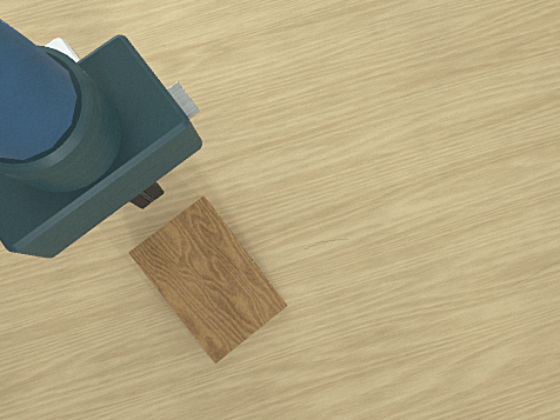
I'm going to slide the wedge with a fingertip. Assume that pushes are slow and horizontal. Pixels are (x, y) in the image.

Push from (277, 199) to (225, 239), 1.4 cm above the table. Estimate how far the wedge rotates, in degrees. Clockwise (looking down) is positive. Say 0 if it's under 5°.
0
